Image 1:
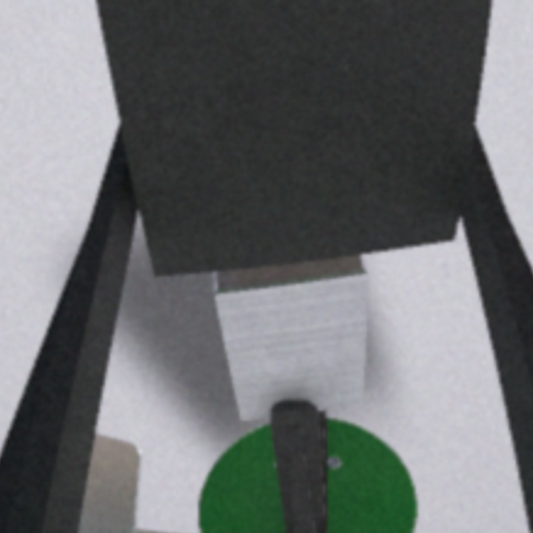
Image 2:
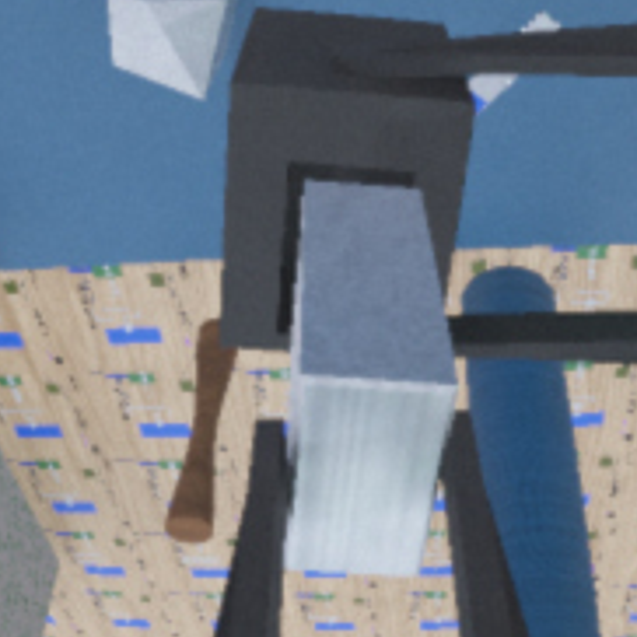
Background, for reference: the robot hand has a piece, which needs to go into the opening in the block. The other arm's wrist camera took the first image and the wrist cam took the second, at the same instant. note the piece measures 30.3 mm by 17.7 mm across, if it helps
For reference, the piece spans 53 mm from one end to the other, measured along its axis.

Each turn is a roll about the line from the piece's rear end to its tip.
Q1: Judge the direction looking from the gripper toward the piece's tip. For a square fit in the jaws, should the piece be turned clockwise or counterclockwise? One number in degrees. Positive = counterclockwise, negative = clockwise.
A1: 8.0
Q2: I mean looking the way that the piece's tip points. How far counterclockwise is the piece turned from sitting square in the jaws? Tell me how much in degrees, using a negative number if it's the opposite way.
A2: -8.0
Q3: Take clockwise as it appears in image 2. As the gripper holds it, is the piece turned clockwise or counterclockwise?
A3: clockwise
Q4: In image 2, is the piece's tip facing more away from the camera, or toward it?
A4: away
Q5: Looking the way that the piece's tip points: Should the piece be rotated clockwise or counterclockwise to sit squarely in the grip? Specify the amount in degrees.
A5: counterclockwise, 8.0 degrees
